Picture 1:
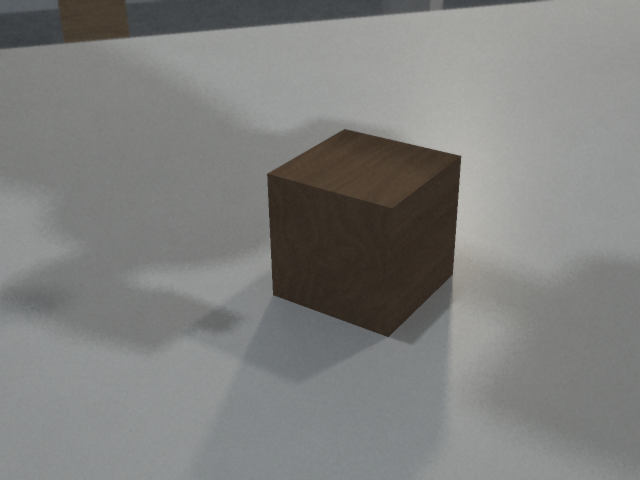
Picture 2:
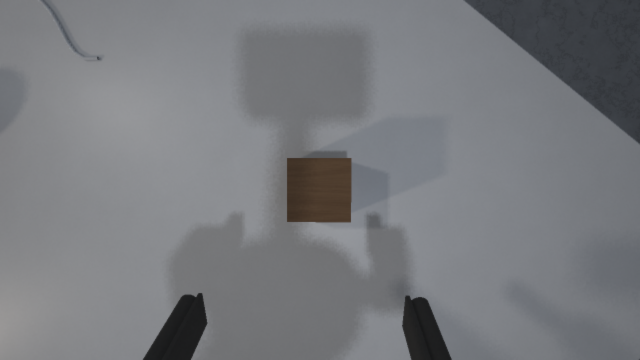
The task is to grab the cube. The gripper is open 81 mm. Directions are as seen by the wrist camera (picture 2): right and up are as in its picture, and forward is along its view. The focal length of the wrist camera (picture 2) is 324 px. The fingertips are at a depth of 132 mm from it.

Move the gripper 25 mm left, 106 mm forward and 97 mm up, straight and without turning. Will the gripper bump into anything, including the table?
No

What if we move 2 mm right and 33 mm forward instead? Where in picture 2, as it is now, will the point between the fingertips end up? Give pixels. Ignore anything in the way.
(311, 283)

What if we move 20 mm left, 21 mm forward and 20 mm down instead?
(263, 334)

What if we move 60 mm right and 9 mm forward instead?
(441, 300)
